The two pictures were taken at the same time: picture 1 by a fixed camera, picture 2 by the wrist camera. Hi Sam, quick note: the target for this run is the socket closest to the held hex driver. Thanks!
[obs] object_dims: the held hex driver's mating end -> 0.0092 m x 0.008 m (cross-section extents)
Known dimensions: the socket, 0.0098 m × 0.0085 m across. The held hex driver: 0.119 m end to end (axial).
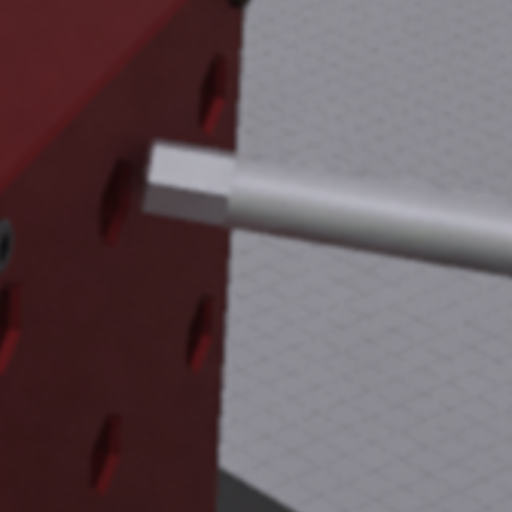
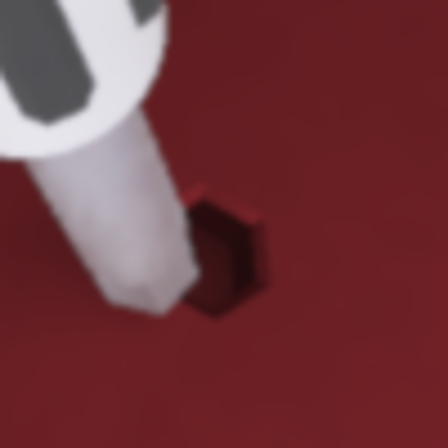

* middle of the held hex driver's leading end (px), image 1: (144, 174)
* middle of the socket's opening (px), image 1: (115, 202)
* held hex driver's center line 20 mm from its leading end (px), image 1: (313, 204)
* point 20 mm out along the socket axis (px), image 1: (279, 236)
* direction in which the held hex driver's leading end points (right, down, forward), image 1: [-0.98, -0.17, 0.11]
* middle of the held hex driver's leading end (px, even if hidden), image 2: (147, 264)
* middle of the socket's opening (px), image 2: (209, 250)
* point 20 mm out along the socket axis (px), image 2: (258, 206)
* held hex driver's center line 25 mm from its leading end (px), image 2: (101, 172)
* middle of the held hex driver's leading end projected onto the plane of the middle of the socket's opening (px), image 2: (144, 266)
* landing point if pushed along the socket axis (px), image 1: (133, 172)

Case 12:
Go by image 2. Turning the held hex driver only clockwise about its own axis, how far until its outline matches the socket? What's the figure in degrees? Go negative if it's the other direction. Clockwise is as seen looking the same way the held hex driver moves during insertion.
+12

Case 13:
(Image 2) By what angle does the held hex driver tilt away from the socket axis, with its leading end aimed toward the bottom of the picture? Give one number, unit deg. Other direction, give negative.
+7

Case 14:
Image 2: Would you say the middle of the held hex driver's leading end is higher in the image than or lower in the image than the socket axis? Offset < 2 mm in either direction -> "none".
none
